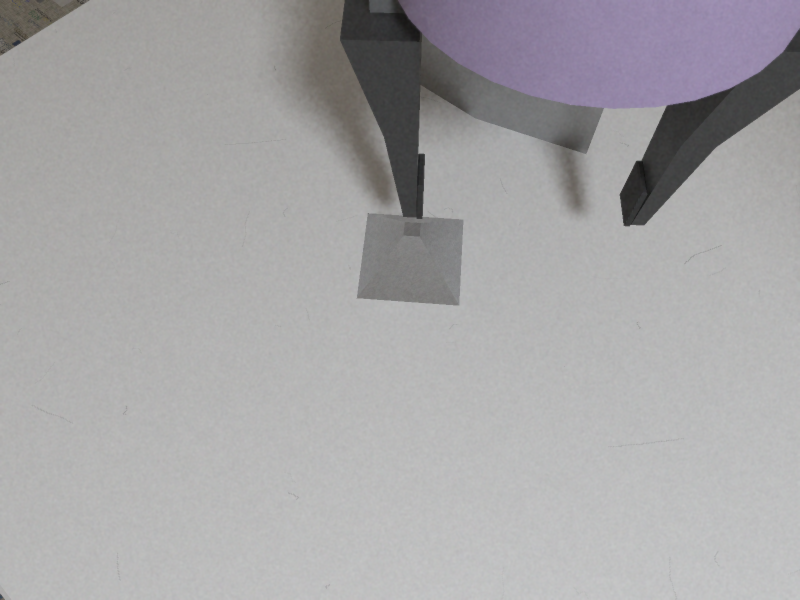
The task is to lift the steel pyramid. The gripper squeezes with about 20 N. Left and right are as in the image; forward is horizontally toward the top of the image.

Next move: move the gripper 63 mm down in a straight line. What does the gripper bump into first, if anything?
The steel pyramid
